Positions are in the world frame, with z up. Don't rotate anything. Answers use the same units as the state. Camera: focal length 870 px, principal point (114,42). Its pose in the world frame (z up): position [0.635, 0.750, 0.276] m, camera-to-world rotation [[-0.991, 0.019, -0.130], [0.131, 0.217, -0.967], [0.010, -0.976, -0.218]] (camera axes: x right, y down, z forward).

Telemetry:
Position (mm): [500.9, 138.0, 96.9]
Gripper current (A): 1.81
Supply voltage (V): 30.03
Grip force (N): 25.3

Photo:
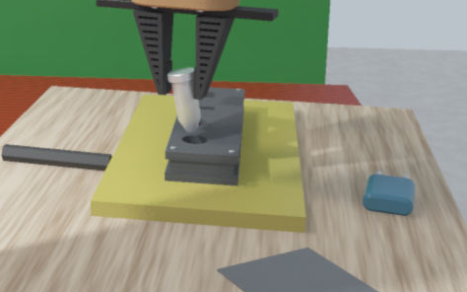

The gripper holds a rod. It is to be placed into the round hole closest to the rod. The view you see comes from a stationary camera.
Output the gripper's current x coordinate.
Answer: 500.9 mm
